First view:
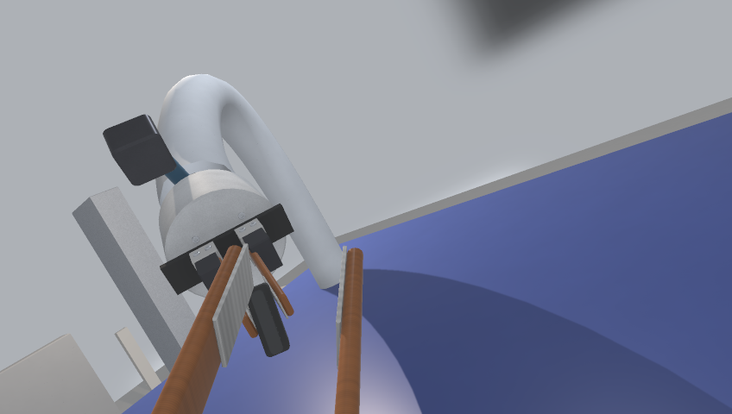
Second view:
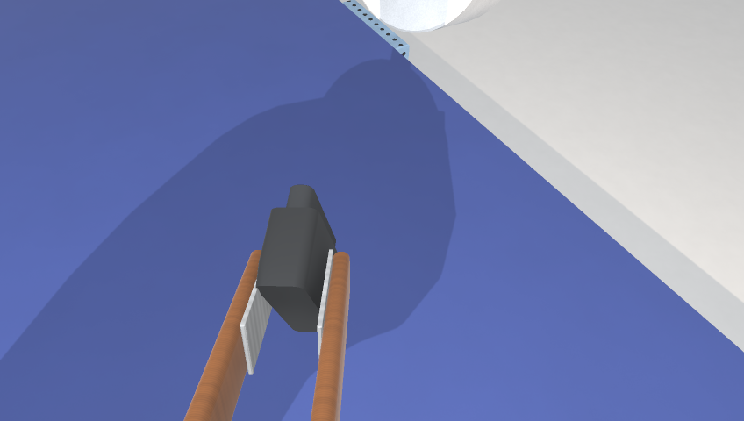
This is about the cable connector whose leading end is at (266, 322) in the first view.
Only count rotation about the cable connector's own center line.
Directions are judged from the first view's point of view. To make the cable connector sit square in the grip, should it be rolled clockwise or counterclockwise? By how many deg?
9° counterclockwise
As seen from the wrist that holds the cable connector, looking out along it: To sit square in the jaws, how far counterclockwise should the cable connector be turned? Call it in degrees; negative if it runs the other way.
-9
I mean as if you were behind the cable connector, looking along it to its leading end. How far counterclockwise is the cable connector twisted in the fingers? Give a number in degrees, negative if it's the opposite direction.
9
